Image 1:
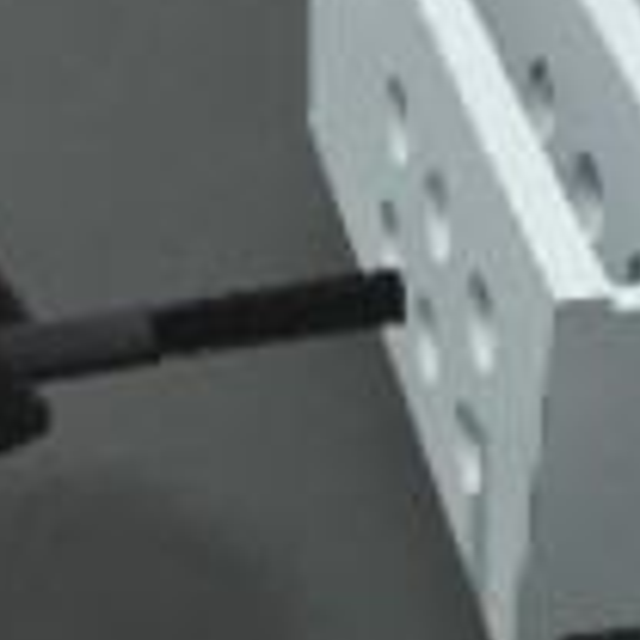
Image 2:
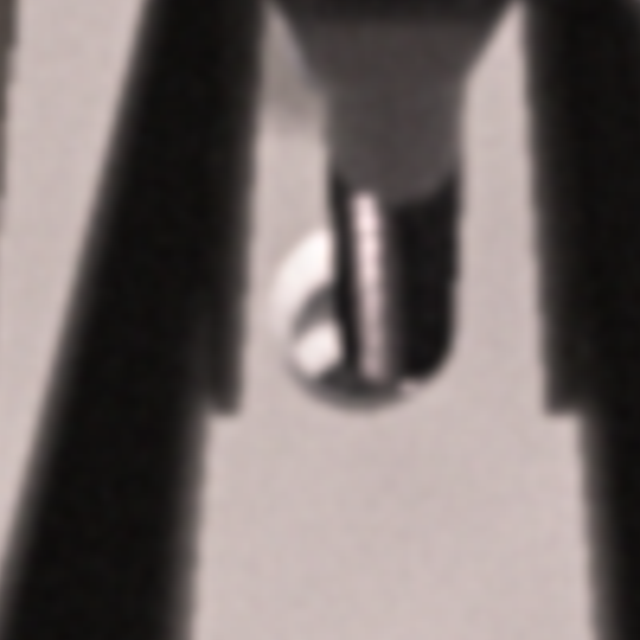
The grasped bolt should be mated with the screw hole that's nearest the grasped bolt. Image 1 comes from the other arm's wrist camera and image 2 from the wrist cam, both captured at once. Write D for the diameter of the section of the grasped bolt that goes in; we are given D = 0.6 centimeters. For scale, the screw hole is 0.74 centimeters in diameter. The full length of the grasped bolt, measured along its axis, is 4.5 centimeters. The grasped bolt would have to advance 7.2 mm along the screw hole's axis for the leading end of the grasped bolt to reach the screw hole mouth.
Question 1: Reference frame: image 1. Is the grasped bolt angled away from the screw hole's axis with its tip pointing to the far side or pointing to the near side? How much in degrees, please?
2 degrees to the near side
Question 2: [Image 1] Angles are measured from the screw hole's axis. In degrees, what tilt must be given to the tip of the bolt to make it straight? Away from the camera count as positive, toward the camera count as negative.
+2°
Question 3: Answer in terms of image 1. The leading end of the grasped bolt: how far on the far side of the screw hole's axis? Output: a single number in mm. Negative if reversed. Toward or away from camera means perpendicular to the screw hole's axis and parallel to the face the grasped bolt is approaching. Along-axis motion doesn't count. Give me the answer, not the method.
-1
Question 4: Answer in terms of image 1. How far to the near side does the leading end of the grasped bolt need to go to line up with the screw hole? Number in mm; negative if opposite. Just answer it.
-1
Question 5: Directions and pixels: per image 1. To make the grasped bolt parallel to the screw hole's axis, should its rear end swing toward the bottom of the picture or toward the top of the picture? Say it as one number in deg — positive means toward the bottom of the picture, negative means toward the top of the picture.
-2
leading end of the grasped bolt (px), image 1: [400, 294]
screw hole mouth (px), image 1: [480, 322]
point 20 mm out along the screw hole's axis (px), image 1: [266, 347]
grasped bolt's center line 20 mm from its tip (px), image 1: [186, 329]
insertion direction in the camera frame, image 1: [0.99, -0.12, 0.03]
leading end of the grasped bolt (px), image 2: [396, 332]
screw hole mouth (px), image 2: [361, 315]
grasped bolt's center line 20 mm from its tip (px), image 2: [395, 167]
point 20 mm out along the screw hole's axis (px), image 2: [357, 180]
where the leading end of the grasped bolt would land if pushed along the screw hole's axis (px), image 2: [395, 375]
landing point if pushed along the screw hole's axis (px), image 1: [477, 285]
